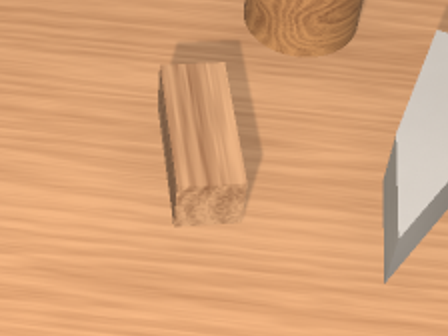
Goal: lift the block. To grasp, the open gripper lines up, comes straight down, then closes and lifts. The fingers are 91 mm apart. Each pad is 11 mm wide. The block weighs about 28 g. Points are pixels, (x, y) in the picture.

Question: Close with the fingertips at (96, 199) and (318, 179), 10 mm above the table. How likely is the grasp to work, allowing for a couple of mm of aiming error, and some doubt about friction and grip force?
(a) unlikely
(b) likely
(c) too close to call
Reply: b
